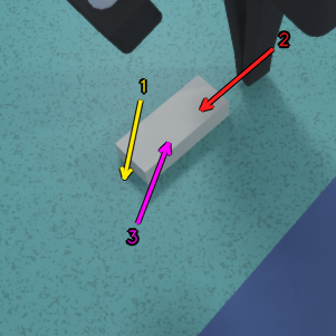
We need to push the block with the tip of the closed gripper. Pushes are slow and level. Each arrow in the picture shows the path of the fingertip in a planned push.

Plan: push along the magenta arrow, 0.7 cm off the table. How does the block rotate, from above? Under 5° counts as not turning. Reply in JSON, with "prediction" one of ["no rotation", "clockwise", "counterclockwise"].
{"prediction": "clockwise"}
